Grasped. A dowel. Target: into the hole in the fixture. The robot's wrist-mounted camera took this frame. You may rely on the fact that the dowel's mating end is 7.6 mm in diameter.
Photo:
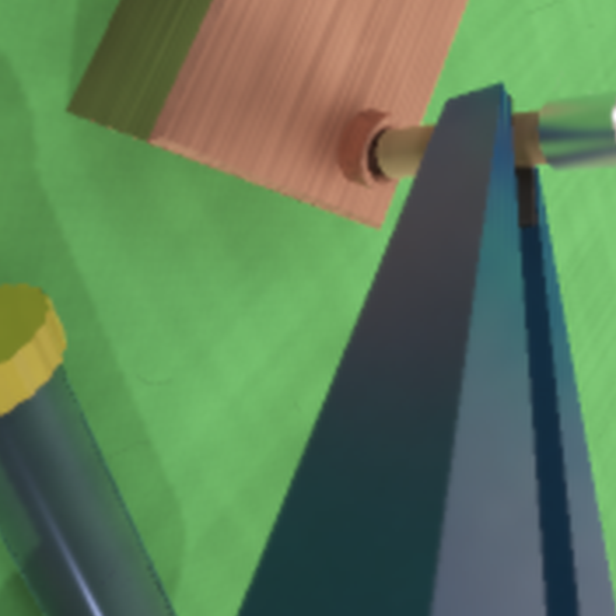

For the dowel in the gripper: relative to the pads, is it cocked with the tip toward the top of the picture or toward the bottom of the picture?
Down

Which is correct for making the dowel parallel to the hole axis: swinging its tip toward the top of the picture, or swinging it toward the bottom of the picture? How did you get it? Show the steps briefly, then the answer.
Tip at (393,153)
30 mm back along its center line: (559,134)
If it were straight, that would be at (555,202)
The difference has a component of 65.9 px toward the top of the picture
At about 7.4 px/mm, that's 65.9 / 7.4 = 8.9 mm
Its back end leans asin(8.9 / 30) = 17° that way, so its tip points toward the bottom of the picture
Answer: Up

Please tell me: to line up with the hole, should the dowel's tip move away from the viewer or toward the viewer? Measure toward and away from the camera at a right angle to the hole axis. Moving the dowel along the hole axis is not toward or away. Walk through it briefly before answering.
Tip at (393,153), hole at (388,153)
Gap along the axis ≈ 3.7 mm
Pushed straight in, it lands at (375,148)
Its miss has a component of 13.4 px toward the viewer
Scale that way ≈ 4.13 px/mm
Offset = 13.4 / 4.13 = 3.2 mm
Answer: Away
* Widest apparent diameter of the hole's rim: 51 px
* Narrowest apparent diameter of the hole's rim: 32 px
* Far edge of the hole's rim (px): (403,157)
